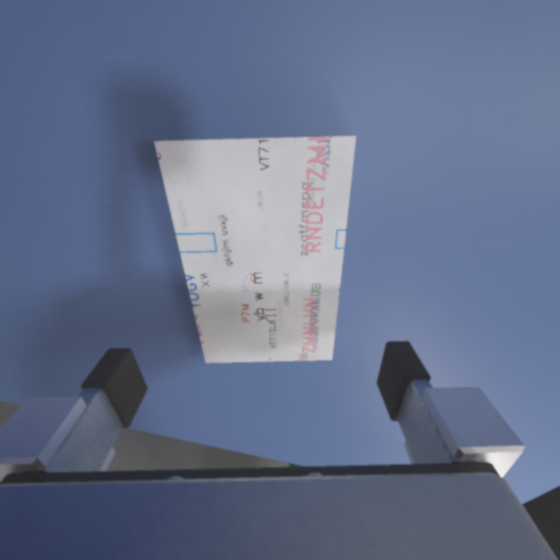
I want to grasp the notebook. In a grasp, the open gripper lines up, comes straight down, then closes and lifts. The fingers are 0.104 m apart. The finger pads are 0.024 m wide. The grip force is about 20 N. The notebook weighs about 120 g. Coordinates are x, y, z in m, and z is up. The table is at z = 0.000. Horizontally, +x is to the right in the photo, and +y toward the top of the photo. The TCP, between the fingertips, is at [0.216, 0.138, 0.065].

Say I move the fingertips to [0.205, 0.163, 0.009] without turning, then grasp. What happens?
A finger hits the notebook on the way in.
